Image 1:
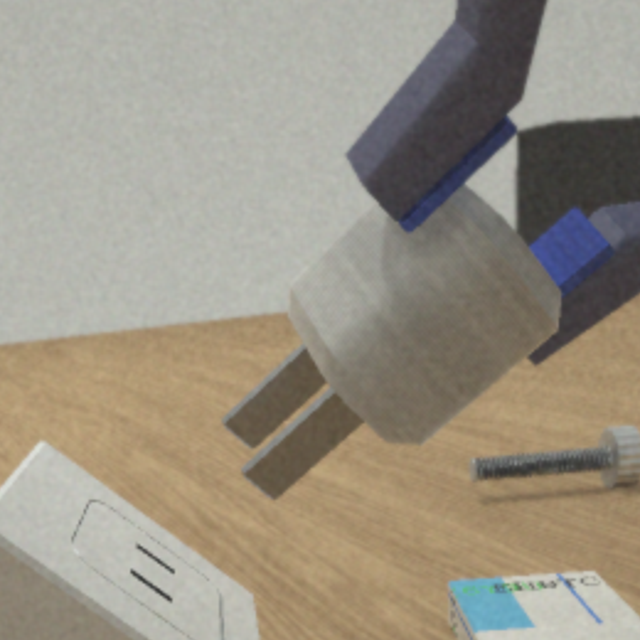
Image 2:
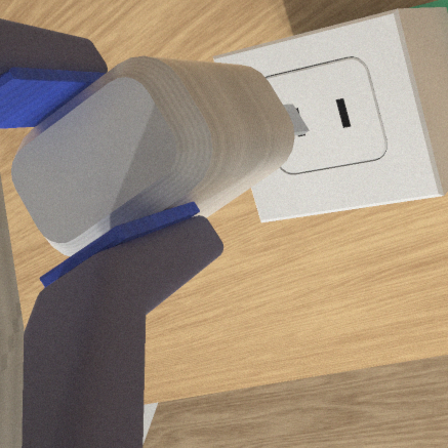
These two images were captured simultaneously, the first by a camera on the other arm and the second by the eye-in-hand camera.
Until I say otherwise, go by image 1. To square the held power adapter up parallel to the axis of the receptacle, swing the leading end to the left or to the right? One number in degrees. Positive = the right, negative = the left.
+9
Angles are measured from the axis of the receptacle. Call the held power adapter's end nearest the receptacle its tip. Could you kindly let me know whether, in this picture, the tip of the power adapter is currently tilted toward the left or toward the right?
The tip is tilted toward the left.
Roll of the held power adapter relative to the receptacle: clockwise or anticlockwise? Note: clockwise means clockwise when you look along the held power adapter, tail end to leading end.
Anticlockwise
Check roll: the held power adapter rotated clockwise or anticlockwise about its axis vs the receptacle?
Anticlockwise
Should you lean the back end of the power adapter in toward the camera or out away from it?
away
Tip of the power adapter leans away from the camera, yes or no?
Yes
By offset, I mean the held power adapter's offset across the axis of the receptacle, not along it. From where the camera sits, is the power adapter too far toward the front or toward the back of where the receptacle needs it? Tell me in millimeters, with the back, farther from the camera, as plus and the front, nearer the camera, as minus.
-2.5 mm
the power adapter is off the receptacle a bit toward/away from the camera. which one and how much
toward, 2.5 mm
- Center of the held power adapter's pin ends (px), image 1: x=245, y=460
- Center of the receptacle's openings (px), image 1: x=153, y=571
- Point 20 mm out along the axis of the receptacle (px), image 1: x=240, y=461
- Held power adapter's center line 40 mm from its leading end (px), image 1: x=484, y=243
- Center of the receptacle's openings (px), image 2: x=320, y=117
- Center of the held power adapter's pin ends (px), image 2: x=274, y=136
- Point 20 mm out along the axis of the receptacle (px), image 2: x=267, y=137
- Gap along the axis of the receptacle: 20.9 mm
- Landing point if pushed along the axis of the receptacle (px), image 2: x=329, y=115
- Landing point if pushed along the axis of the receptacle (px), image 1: x=153, y=577
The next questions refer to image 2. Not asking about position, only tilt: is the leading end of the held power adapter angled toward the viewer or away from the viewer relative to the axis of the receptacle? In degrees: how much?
Away, 8°
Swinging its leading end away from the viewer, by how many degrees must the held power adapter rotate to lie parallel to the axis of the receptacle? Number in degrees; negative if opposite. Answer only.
-8
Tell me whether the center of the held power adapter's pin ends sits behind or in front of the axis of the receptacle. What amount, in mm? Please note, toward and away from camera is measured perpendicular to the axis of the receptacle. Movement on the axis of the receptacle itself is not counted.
In front, 2.6 mm
